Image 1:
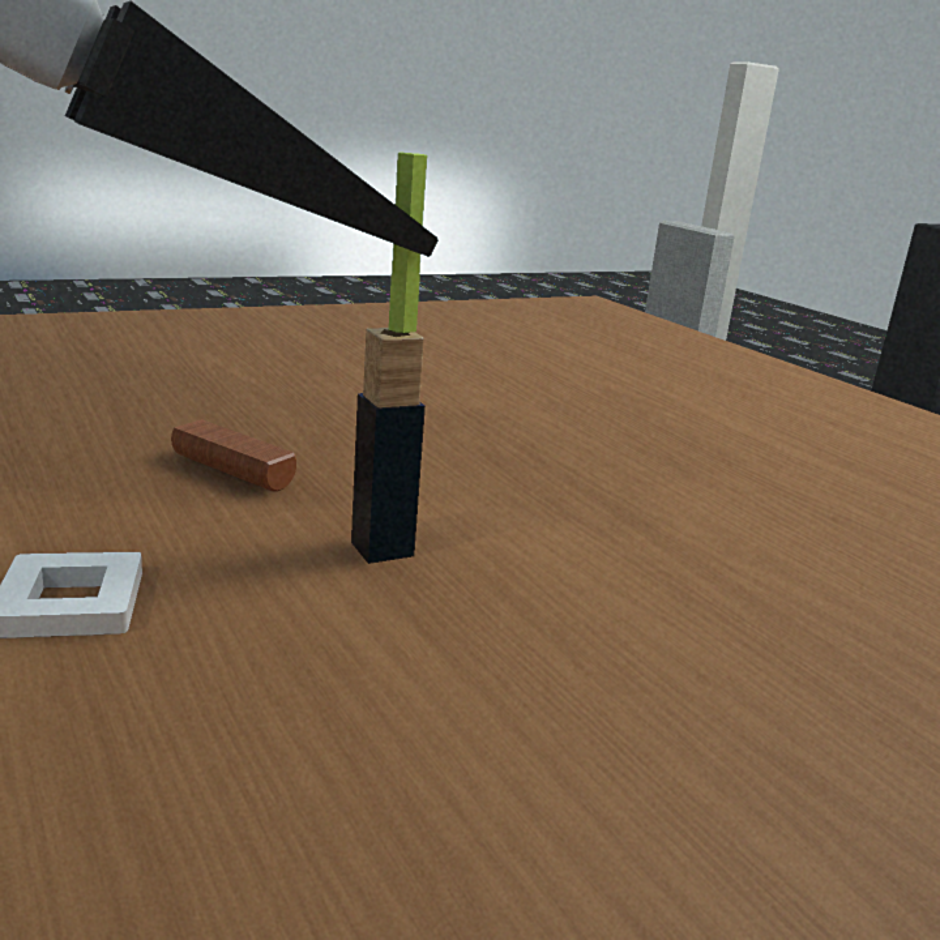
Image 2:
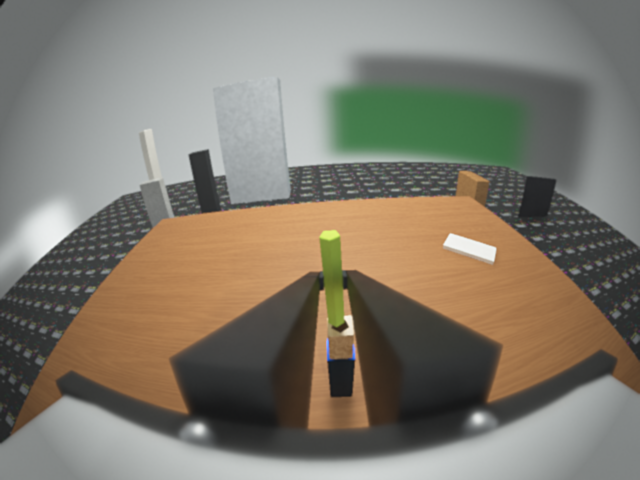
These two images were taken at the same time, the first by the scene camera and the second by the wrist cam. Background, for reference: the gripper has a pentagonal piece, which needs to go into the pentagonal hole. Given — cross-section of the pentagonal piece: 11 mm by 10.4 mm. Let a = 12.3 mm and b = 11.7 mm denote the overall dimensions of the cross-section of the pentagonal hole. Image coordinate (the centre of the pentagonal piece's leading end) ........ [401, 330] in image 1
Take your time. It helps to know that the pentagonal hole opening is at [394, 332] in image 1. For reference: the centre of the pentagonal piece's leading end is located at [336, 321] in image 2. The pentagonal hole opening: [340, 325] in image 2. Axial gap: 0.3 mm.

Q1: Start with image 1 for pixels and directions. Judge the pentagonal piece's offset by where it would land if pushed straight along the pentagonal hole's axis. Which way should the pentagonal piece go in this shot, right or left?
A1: It should go left.
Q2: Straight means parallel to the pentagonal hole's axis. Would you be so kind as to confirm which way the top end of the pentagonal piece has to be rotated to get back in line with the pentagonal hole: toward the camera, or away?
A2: Toward
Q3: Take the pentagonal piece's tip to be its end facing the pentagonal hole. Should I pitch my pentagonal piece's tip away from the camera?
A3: Yes.
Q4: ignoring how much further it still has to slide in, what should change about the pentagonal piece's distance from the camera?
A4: make it closer
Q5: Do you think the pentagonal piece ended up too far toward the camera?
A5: No
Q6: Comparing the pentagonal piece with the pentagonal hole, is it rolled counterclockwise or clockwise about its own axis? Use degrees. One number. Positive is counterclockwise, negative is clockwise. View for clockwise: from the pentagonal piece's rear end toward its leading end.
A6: 0
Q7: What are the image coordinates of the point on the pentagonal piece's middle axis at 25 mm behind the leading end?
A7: [405, 266]
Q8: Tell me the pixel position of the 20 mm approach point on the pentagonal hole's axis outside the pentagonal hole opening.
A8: [397, 281]
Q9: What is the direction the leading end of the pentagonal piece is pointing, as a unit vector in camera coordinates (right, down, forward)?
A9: [-0.08, 0.94, 0.34]
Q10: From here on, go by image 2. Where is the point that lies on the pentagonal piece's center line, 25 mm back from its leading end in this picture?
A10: [334, 293]
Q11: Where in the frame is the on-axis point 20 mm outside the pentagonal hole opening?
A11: [339, 304]
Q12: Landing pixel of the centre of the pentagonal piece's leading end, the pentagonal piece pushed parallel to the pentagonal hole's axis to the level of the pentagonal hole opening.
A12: [336, 321]
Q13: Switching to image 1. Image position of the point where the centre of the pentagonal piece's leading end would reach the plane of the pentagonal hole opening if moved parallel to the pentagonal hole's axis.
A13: [401, 331]
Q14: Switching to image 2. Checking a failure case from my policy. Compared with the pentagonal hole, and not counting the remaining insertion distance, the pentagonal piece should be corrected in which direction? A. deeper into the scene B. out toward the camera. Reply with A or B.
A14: B
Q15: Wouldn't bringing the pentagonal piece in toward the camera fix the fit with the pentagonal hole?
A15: Yes
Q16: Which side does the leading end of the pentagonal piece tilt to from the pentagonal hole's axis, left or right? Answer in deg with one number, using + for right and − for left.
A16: 2
